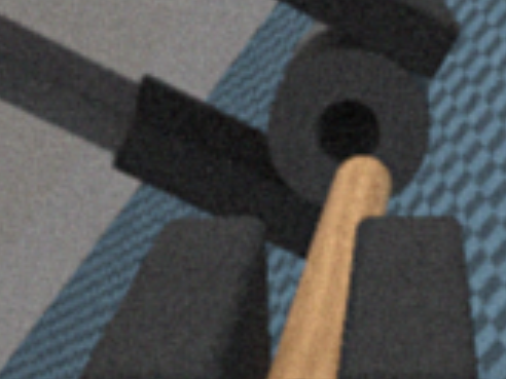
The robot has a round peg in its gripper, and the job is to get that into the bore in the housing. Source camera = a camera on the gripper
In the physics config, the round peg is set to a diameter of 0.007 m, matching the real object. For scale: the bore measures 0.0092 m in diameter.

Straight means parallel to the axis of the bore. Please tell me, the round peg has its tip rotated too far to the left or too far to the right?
Too far to the right.
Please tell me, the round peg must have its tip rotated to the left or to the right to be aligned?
To the left.
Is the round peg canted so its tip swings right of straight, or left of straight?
Right
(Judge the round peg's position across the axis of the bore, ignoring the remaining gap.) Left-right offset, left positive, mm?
-3 mm
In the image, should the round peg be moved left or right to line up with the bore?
Left
